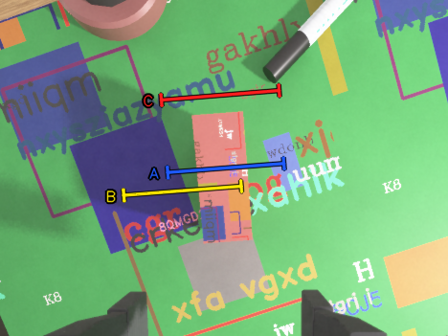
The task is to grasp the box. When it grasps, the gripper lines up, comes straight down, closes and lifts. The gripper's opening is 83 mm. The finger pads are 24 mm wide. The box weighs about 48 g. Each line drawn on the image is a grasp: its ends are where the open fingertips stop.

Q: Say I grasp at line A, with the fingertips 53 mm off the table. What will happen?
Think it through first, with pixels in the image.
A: Open fingertips: (167, 172) and (283, 163)
Way in: clear.
The fingers overlap it by 17 mm from their tips.
Width at the pads: 32 mm
Once gripped, the pads press on it head-on.
Weight: about 48 g
Center of mass: (225, 182), 9 mm horizontally from the middle of where it's gripped
The pads can hold that.
Answer: It's held firmly, and lifts cleanly.
